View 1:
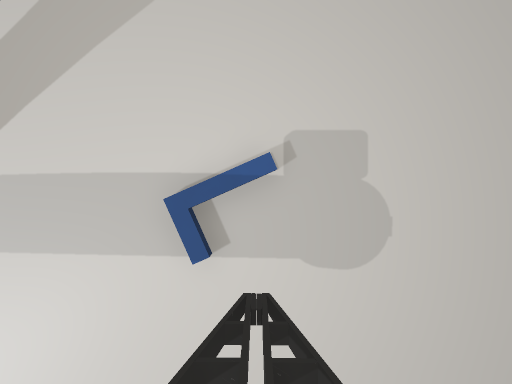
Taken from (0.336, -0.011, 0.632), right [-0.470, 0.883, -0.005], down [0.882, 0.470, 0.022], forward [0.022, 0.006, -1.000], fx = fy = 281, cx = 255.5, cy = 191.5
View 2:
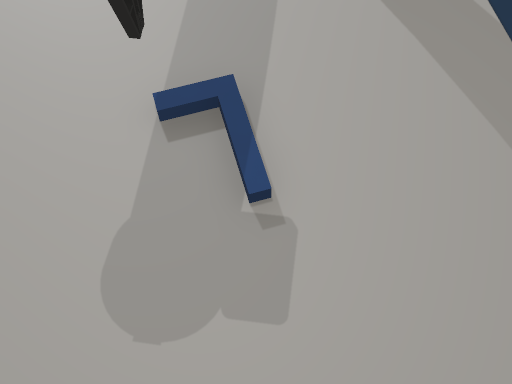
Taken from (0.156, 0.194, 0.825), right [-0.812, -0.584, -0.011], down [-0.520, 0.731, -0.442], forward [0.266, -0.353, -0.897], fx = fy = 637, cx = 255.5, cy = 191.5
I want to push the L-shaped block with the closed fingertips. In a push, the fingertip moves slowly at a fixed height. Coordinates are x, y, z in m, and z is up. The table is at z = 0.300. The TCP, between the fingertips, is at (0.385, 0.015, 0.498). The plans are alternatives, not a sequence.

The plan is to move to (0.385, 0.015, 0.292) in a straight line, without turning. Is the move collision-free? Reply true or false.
false

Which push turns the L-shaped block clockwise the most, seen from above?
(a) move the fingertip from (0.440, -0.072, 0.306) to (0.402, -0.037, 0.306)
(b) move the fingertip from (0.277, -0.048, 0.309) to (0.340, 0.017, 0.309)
(b)

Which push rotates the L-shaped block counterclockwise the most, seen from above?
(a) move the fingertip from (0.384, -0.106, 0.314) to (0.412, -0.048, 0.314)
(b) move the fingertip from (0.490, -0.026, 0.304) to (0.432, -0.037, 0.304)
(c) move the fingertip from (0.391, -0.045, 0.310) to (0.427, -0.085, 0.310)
(a)

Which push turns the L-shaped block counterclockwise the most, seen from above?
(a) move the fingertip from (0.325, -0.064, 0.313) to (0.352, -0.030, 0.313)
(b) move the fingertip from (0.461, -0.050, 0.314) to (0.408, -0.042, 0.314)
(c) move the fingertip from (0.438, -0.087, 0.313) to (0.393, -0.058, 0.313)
(b)

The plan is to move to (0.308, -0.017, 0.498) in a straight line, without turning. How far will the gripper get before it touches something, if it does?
All the way

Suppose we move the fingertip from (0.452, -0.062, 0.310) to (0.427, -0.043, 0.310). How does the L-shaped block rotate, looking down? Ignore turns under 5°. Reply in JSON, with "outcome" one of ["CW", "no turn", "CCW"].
{"outcome": "CCW"}

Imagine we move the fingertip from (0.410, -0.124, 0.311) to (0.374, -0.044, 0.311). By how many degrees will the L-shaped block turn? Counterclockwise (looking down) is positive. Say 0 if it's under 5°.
0

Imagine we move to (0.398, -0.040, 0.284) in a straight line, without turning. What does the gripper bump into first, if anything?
The table

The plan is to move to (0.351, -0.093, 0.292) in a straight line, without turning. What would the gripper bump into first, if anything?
The table

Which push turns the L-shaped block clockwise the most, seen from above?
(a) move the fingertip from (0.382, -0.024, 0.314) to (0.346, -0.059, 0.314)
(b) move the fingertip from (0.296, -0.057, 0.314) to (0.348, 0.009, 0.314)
(b)
